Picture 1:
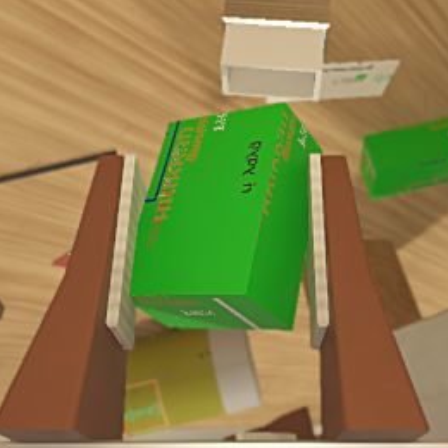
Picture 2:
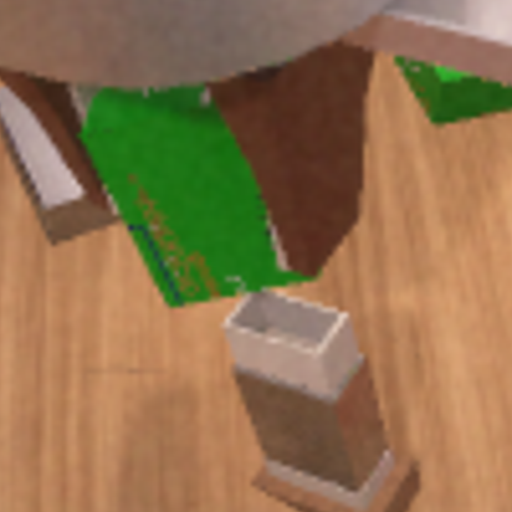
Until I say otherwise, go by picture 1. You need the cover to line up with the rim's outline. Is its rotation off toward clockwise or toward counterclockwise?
It's off toward counterclockwise.
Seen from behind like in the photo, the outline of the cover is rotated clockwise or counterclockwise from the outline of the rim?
counterclockwise
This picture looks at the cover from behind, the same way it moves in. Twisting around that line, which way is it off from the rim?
Counterclockwise.
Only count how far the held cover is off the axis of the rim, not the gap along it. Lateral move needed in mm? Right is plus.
3.5 mm
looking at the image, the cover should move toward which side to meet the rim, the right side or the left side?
the right side
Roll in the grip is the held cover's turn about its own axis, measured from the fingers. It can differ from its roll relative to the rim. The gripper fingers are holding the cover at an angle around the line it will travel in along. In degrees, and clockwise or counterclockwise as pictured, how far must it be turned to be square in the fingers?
29 degrees, clockwise
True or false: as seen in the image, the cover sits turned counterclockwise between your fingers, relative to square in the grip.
True
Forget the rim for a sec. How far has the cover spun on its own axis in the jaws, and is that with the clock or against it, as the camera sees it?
29 degrees against the clock
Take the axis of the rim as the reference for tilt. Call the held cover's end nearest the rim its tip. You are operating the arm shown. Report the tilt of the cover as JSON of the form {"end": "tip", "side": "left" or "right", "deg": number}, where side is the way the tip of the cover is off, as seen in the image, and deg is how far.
{"end": "tip", "side": "right", "deg": 6}
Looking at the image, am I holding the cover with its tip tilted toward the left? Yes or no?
No
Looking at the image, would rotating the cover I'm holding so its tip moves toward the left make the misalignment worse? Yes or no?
No
